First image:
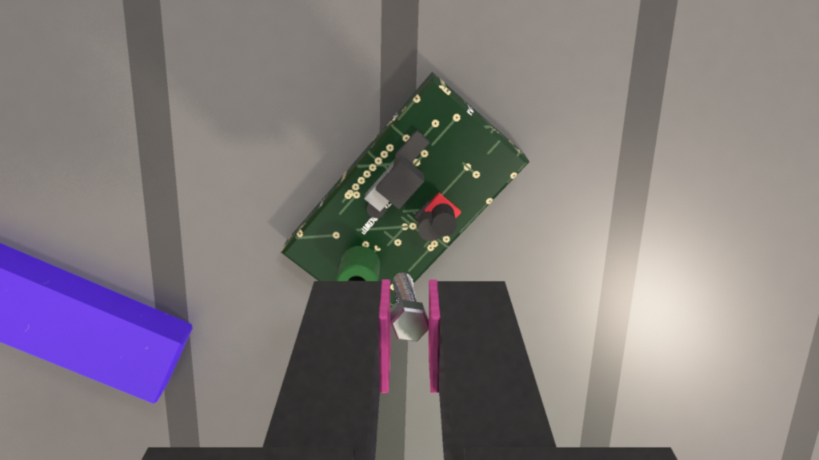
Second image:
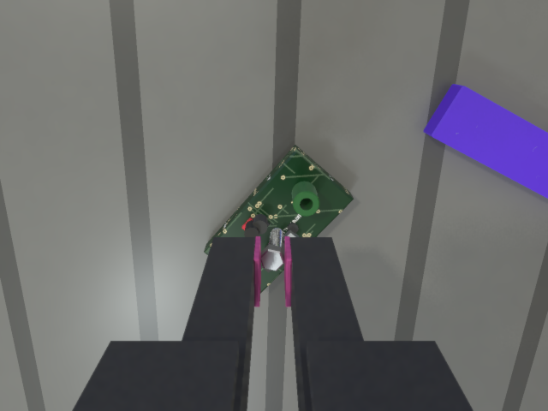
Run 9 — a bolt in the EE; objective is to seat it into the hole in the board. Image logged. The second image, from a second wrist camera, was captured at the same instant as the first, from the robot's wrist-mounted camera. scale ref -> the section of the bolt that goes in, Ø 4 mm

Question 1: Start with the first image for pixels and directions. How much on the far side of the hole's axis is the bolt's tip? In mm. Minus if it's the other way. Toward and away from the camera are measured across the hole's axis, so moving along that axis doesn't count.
-7.0
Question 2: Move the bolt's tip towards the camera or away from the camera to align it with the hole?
away
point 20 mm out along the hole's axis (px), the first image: (349, 329)
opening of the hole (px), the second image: (306, 204)
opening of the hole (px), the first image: (356, 285)
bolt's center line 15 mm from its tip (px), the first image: (408, 315)
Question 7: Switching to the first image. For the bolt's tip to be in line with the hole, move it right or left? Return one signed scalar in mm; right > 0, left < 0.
-9.3
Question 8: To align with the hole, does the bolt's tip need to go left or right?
left
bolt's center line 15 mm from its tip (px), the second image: (273, 254)
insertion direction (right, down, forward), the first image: [0.00, -0.34, 0.94]
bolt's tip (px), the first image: (402, 281)
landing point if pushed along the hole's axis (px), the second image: (276, 220)
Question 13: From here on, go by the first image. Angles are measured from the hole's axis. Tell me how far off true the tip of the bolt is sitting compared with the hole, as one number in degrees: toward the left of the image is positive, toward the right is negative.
5°
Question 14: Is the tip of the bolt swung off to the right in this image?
No.
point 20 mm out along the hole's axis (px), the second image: (311, 227)
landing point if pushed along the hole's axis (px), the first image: (402, 259)
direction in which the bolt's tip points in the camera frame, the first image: [-0.09, -0.34, 0.94]
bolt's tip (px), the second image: (277, 233)
